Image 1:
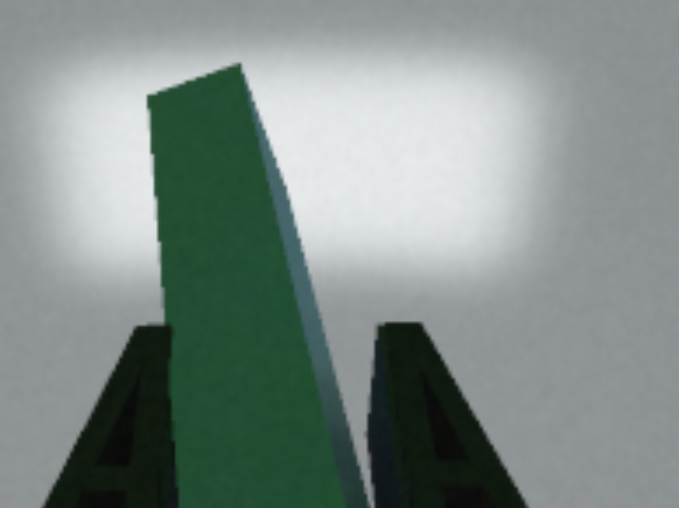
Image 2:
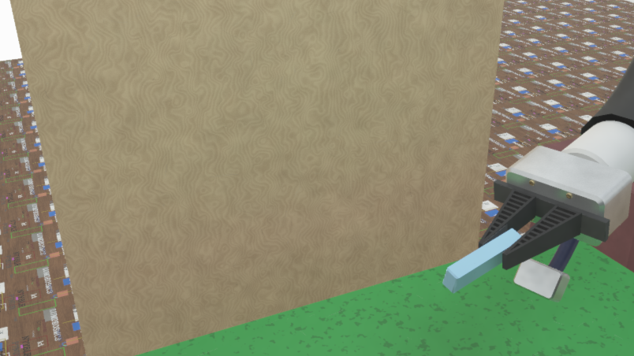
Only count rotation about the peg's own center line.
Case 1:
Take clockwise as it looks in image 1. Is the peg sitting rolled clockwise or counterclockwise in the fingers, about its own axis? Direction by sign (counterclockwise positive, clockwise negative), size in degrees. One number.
18
